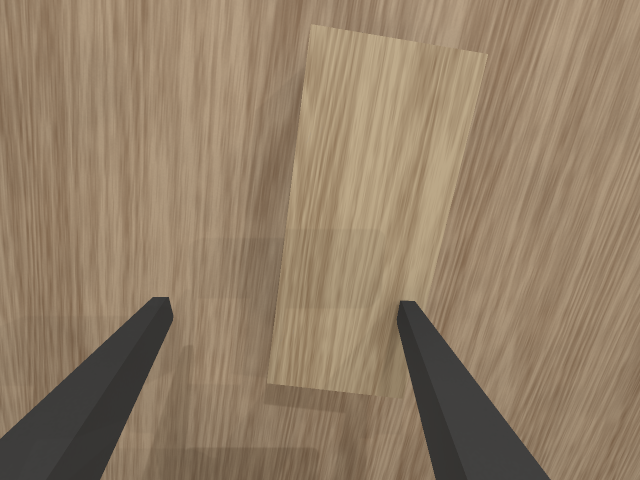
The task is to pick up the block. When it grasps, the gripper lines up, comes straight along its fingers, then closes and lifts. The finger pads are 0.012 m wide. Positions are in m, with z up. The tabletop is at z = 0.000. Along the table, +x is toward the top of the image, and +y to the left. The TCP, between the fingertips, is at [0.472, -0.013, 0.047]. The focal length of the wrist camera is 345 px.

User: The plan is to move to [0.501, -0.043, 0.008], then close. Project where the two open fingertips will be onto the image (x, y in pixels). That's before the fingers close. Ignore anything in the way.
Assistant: [262, 210] and [446, 214]

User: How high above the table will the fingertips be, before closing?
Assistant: 0.008 m

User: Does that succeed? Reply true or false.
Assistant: true
